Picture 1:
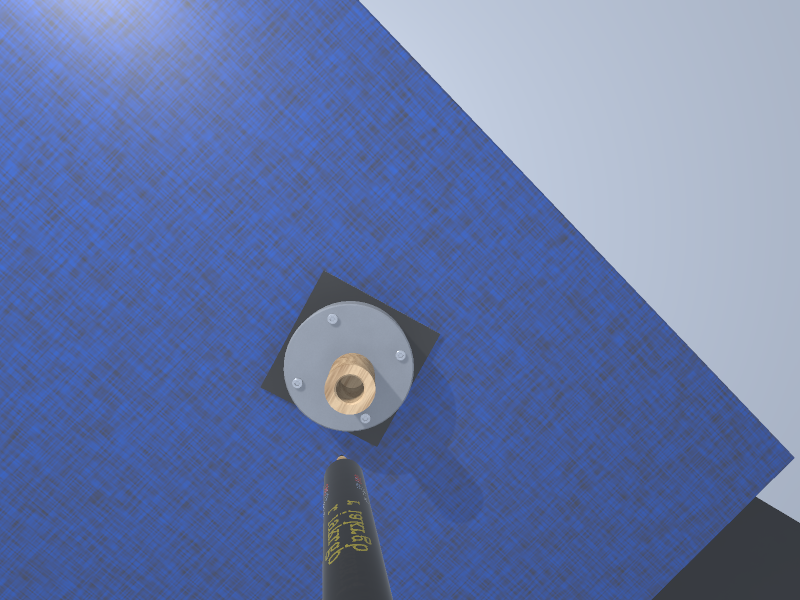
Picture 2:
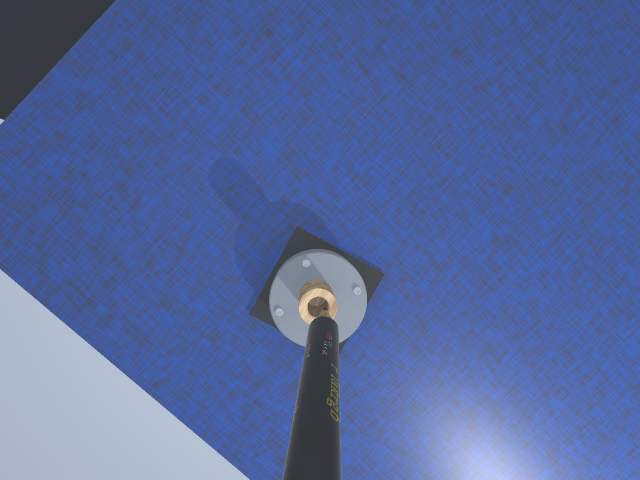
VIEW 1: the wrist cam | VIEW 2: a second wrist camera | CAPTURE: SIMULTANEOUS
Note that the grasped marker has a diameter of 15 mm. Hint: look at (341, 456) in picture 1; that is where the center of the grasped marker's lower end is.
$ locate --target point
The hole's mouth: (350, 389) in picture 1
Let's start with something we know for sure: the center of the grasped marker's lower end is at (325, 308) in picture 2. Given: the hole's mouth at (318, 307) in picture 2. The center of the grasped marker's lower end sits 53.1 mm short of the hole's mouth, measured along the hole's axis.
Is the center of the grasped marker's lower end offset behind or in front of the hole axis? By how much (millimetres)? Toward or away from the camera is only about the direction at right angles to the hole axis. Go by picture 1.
Behind, 14.9 mm
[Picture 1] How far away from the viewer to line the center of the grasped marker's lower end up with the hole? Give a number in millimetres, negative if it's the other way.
-14.9
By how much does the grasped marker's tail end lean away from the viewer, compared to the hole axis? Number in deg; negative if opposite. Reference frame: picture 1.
-7
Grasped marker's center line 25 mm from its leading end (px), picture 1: (343, 476)
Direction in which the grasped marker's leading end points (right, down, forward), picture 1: [-0.15, 0.03, 0.99]
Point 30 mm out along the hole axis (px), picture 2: (320, 320)
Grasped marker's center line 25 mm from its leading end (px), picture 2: (323, 328)
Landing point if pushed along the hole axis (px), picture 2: (320, 287)
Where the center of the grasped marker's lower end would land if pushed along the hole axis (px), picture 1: (347, 415)
